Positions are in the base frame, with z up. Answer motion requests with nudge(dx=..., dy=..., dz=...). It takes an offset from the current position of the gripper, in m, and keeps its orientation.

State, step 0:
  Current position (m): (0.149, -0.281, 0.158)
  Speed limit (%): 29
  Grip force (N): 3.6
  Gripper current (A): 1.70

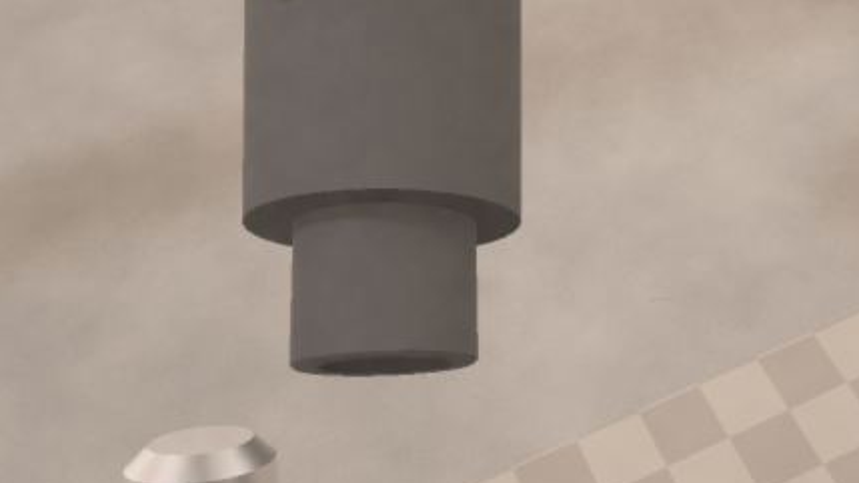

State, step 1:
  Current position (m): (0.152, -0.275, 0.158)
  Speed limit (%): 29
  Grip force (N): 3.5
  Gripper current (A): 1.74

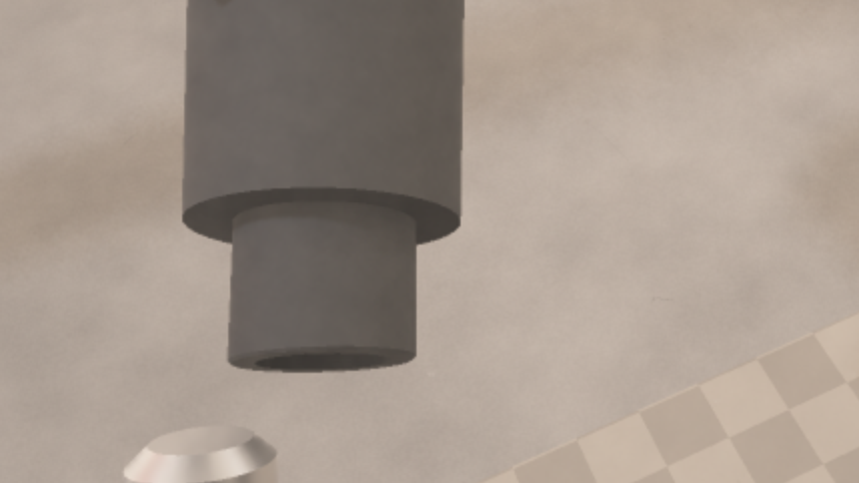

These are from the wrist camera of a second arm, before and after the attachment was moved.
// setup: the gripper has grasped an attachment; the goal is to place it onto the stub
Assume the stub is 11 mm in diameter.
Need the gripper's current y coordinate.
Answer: -0.275 m
